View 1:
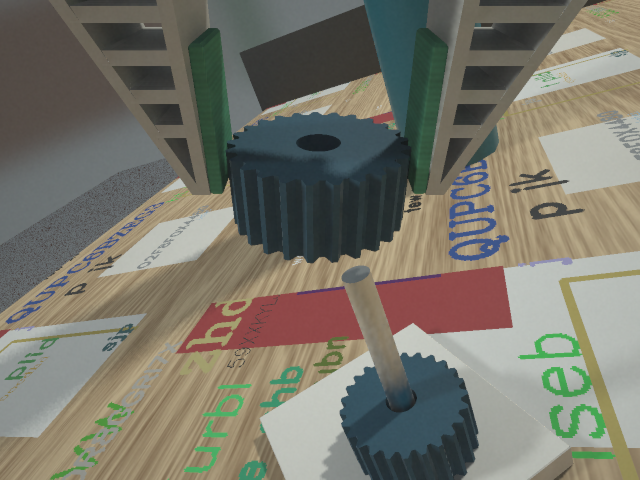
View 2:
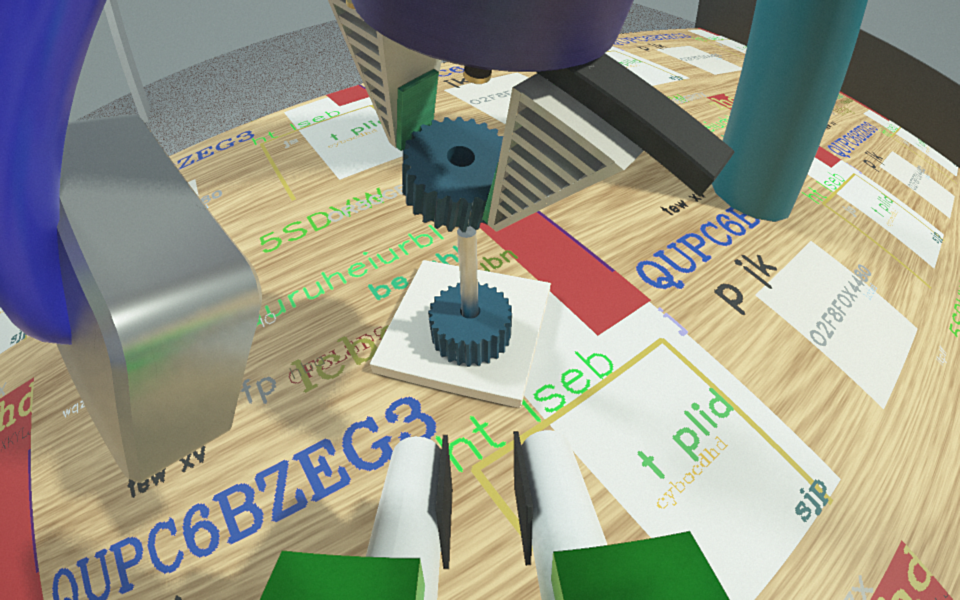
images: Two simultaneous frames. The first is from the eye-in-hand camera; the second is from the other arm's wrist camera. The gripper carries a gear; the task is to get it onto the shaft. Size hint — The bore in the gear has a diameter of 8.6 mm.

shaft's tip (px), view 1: [355, 274]
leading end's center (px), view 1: [318, 212]
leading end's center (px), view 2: [455, 187]
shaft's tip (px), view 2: [466, 231]
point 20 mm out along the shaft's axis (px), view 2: [464, 183]
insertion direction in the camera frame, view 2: [0.01, 0.68, 0.73]
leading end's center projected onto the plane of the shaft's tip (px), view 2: [457, 230]
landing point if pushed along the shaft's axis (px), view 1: [344, 280]
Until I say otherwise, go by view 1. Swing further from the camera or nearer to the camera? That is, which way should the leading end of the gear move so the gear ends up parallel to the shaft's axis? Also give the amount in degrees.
nearer, 11°
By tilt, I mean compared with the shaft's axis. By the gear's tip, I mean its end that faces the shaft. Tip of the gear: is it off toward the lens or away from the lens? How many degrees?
Away from the lens, 11°
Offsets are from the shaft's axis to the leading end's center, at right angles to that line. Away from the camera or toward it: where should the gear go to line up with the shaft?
Away from it
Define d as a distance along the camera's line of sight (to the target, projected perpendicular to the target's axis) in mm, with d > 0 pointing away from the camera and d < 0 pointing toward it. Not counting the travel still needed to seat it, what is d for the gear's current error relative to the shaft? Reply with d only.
-1.1
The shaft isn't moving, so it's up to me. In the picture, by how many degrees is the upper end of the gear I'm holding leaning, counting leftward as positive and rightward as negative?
-18°
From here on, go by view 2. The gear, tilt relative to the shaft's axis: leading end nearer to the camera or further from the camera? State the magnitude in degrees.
further, 19°
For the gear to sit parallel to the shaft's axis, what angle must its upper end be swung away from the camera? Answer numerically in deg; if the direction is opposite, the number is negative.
19
